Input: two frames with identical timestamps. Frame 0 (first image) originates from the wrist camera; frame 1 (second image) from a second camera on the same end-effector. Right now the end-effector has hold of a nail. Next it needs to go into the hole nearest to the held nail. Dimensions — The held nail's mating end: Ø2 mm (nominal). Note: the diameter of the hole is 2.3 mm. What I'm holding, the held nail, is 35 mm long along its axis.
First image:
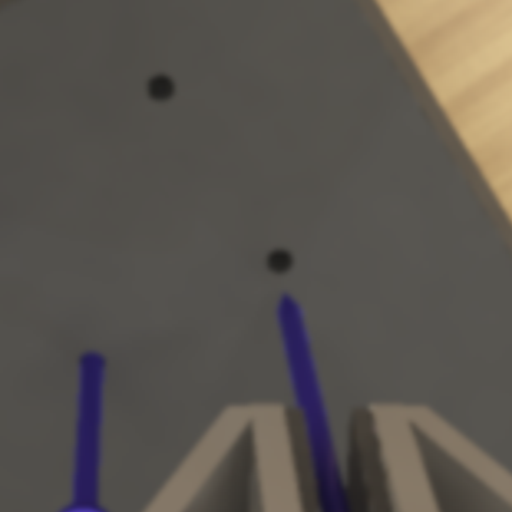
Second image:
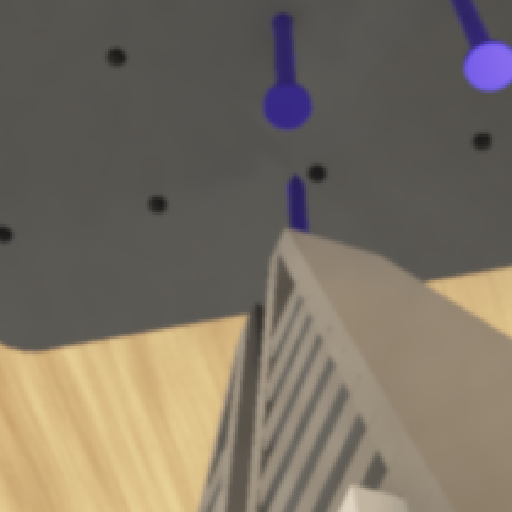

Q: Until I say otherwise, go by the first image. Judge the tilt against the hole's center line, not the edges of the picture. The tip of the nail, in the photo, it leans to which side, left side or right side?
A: left

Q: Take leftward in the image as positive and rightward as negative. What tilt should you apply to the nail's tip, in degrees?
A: -2.7°

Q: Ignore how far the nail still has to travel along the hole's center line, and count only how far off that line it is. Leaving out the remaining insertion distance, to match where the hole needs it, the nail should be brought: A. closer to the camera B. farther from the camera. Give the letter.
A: A
